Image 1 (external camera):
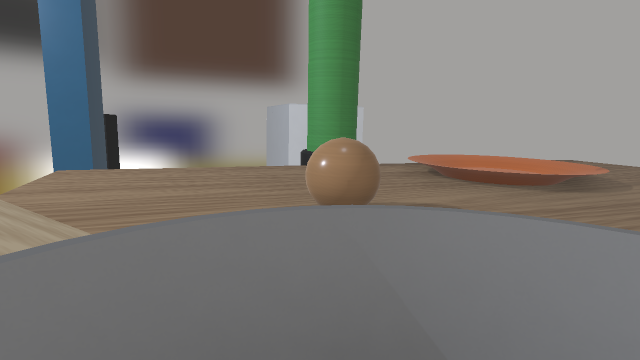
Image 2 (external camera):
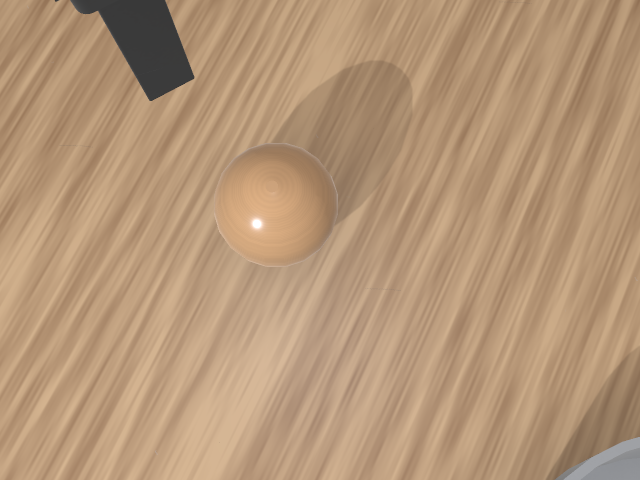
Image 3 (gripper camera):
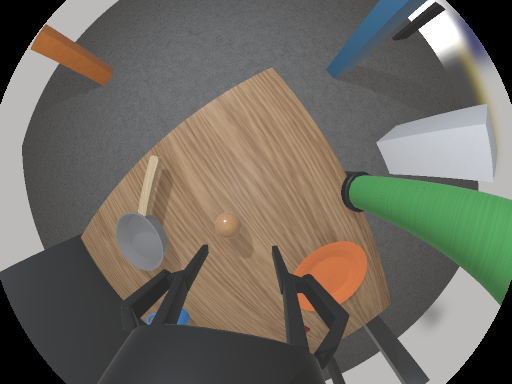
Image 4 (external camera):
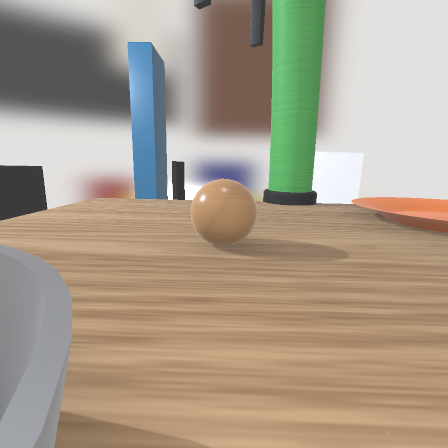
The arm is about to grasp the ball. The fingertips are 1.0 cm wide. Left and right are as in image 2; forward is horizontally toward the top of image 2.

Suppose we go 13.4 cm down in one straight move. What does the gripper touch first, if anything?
The ball
